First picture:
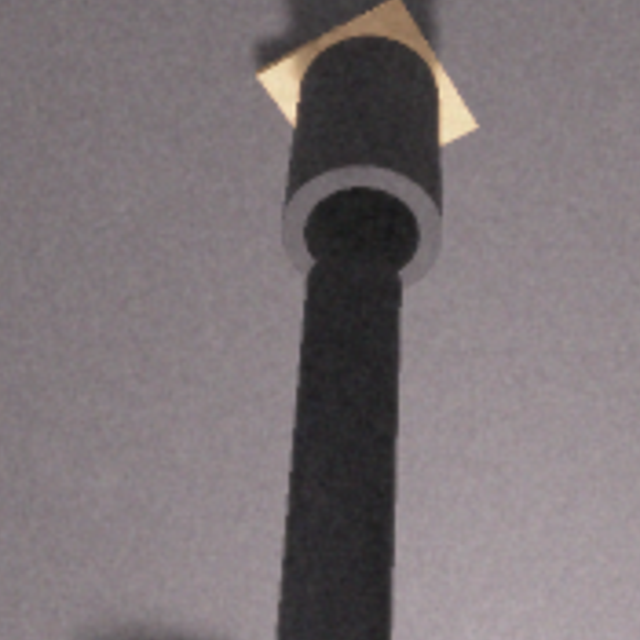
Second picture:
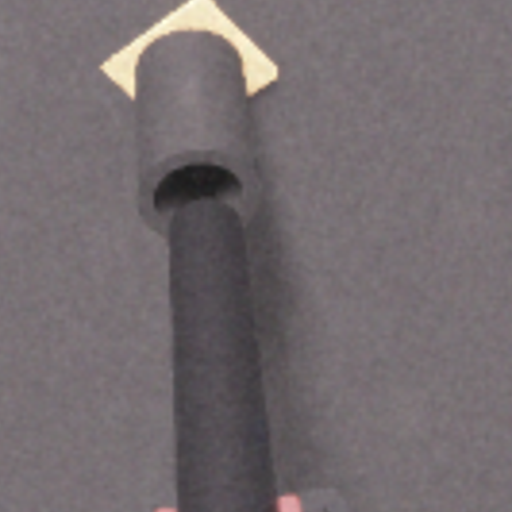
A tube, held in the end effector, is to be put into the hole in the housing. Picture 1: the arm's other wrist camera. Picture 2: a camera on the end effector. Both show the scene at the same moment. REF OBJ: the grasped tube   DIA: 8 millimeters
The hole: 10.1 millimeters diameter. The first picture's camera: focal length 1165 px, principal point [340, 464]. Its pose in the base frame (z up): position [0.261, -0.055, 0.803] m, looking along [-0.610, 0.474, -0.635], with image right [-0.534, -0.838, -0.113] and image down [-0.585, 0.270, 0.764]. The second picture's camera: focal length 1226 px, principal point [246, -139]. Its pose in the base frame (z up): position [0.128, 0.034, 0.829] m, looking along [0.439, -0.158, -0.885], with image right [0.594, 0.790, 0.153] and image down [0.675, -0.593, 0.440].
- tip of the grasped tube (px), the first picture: [353, 283]
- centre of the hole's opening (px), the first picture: [361, 236]
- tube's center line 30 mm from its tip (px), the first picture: [335, 611]
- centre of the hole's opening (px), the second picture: [198, 197]
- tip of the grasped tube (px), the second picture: [205, 230]
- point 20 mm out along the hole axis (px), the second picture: [210, 346]
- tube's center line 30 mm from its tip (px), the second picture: [222, 446]
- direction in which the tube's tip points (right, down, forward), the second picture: [-0.08, -0.32, 0.94]
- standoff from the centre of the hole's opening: 5.7 mm
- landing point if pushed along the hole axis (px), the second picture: [202, 192]
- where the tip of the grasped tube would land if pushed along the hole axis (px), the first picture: [356, 242]
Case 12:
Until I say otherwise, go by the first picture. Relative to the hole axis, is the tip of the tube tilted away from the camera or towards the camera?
towards
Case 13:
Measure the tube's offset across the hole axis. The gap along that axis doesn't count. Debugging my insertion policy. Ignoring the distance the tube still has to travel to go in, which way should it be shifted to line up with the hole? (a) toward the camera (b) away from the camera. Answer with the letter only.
a
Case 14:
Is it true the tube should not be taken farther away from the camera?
Yes
